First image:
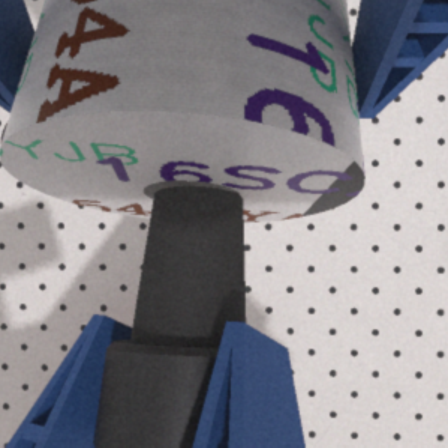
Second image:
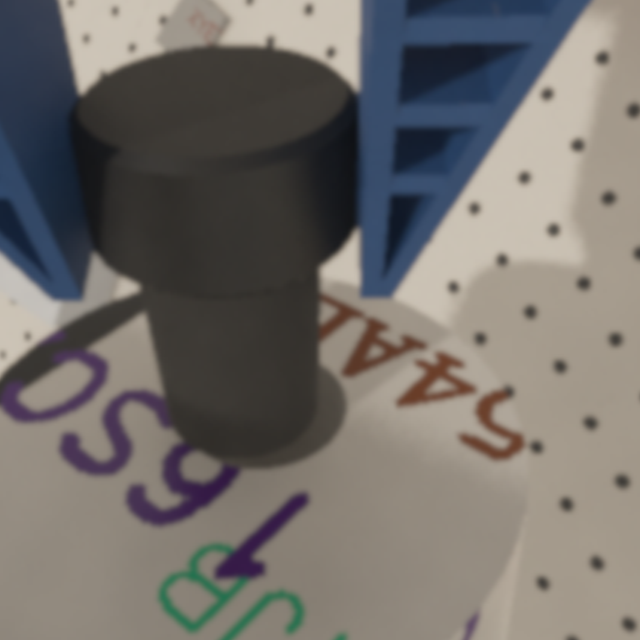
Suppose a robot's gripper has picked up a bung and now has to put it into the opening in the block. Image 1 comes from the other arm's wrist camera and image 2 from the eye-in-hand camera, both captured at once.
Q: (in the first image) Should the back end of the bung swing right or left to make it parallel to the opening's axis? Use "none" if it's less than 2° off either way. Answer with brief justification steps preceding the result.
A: Tip at (198, 198)
30 mm back along its center line: (185, 393)
If it were straight, that would be at (183, 394)
The difference has a component of 1.2 px right
At about 6.54 px/mm, that's 1.2 / 6.54 = 0.2 mm
Its back end leans asin(0.2 / 30) = 0° that way
=> none
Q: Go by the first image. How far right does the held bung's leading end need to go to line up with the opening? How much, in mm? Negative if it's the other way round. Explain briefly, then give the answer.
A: Tip at (198, 198), opening at (192, 195)
Gap along the axis ≈ 1.0 mm
Pushed straight in, it lands at (199, 193)
Its miss has a component of 6.5 px right
Scale that way ≈ 5.34 px/mm
Offset = 6.5 / 5.34 = 1.2 mm
=> -1.2
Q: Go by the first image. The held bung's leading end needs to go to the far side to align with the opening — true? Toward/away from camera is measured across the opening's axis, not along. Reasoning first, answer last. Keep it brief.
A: The first image: tip at (198, 198), opening at (192, 195)
The second image: tip at (243, 403), opening at (263, 405)
Let g be the gap along the axis, d the offset away from the first image's camera, and s the offset to the right in the first image
s ≈ 1.2 mm
In the first image it looks 0.5 mm out along the axis: 0.97 g + 0.25 d = 0.5
In the second image it looks -2.2 mm across the axis (right is positive): 0.73 d - 0.68 s = -2.2
Solving: g = 1.0 mm, d = -1.9 mm
=> yes
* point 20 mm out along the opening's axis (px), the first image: (182, 313)
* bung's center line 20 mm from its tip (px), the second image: (228, 253)
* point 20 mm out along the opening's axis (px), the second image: (251, 258)
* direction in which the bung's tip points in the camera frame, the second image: [0.04, 0.83, 0.56]
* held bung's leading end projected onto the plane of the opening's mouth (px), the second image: (243, 409)
